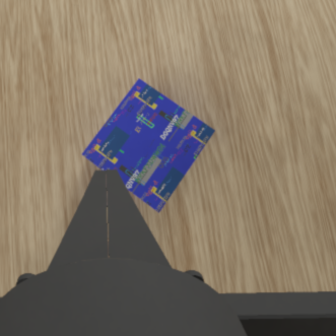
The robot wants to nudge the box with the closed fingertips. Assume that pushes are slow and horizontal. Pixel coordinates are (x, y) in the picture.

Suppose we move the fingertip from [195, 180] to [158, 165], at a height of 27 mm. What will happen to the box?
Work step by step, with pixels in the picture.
In the picture, it goes mostly left.
The center of mass is at [142, 146].
The push's line passes below the center of mass.
Pushing left, below the center of mass, turns it clockwise.
Answer: It slides, and turns clockwise by about 10° (seen from above).
